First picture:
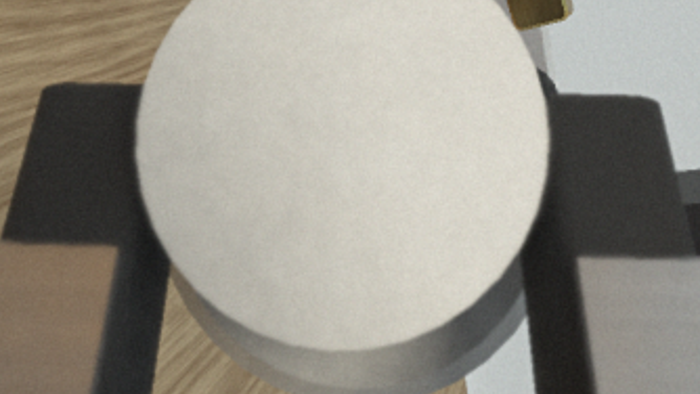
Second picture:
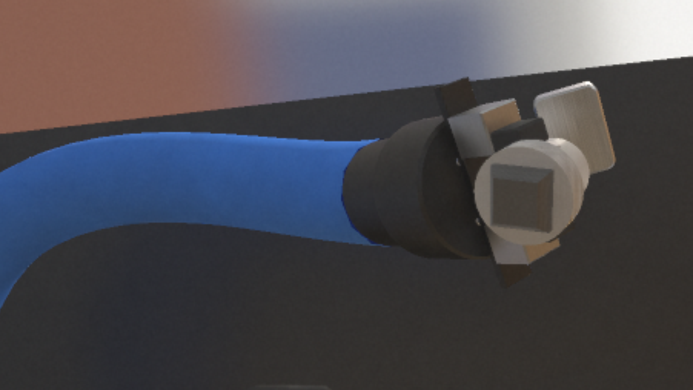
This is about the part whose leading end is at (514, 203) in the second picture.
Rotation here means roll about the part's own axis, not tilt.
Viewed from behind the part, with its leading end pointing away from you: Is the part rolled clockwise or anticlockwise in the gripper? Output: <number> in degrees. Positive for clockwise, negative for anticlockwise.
-19

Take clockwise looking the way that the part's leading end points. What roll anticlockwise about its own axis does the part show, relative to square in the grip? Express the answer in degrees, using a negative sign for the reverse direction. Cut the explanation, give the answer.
19

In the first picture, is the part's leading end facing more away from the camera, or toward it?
Away

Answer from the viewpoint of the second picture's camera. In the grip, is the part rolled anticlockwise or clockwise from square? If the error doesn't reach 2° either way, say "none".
Clockwise

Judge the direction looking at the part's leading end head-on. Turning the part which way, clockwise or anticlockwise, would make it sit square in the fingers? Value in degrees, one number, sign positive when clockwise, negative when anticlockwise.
-19
